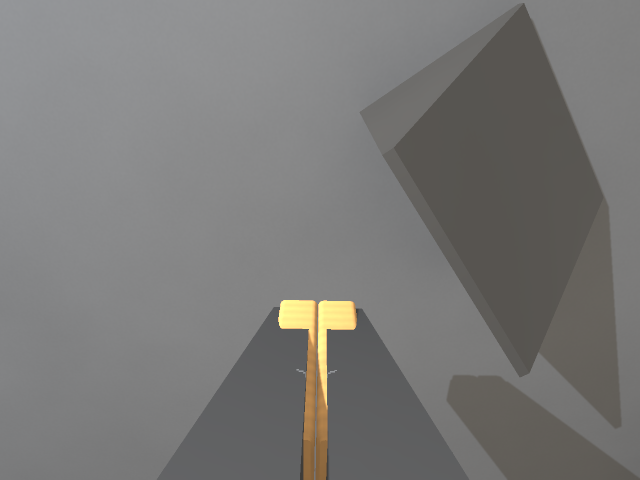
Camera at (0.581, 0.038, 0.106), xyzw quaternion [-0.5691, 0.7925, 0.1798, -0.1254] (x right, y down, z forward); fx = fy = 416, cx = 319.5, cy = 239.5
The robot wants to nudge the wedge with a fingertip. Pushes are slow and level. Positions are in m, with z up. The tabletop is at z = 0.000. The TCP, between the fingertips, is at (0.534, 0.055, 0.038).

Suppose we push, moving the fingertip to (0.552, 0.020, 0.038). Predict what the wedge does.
It slides, and turns clockwise by about 35° (seen from above).

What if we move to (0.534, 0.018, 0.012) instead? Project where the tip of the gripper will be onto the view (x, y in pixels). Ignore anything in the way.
(465, 215)

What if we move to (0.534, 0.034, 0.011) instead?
(400, 232)

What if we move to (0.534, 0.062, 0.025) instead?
(288, 293)

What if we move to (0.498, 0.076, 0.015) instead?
(288, 388)
